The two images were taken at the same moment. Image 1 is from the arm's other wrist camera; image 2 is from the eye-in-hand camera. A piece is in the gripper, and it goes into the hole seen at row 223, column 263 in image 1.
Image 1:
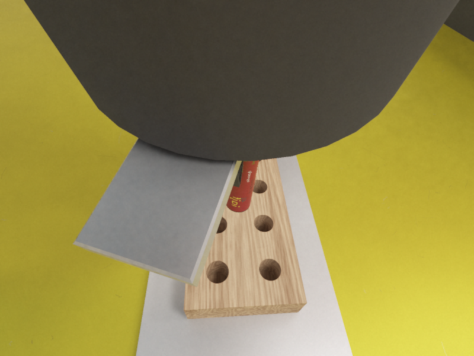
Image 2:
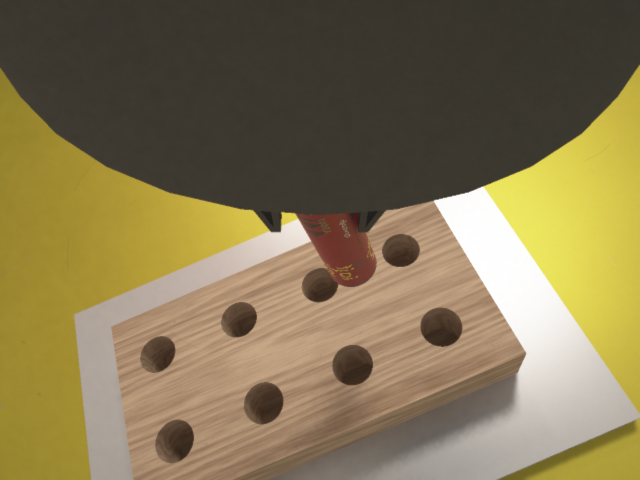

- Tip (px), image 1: [237, 202]
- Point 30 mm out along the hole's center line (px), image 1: [269, 200]
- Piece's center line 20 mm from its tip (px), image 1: [241, 179]
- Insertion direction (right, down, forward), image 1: [-0.06, 0.65, 0.76]
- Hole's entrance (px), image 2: [319, 284]
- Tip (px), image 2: [353, 265]
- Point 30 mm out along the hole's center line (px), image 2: [302, 249]
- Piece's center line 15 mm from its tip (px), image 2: [341, 240]
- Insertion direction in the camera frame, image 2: [0.20, 0.48, 0.85]
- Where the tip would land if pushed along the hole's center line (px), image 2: [371, 321]
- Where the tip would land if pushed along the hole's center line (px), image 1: [234, 239]

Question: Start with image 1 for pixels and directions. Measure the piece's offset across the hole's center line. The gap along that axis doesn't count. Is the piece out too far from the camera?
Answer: No

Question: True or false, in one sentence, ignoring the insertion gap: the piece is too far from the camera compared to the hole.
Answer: False, it is not too far from the camera.

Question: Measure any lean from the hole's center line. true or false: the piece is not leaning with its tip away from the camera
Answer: true

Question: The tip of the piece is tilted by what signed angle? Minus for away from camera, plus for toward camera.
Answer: +3.9°

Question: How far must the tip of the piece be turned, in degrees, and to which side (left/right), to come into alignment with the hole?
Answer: 1.6 degrees, right

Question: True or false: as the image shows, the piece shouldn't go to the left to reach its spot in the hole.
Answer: True

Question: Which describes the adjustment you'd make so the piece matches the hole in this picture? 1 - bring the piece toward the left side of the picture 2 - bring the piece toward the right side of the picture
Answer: 2
